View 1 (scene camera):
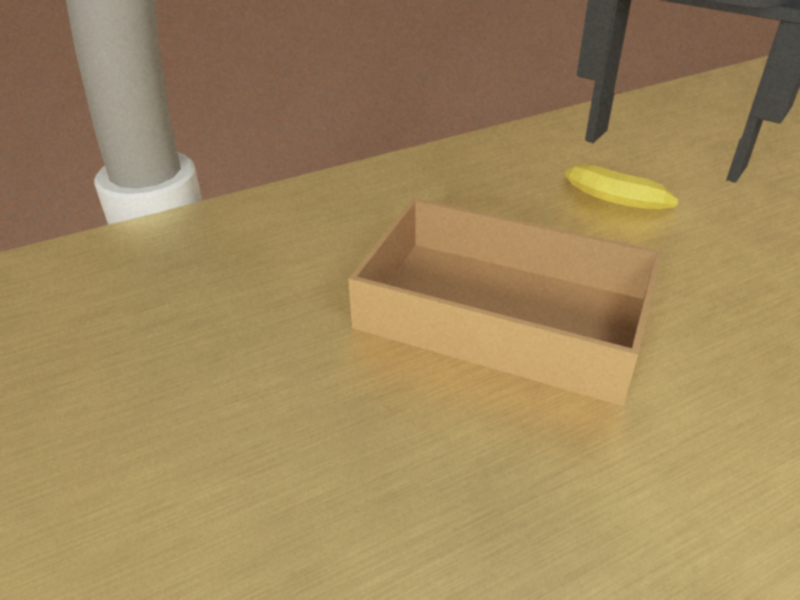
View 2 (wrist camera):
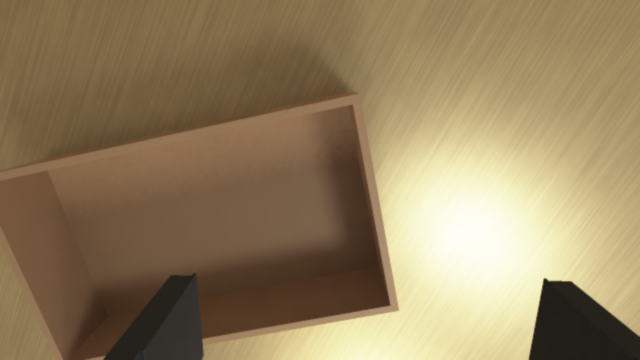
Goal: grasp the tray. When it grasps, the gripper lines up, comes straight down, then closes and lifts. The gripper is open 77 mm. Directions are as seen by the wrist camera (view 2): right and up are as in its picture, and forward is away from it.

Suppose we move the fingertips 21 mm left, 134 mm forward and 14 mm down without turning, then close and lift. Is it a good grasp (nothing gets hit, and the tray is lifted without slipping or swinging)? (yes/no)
no

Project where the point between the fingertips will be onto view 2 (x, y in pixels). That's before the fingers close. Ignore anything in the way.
(303, 256)
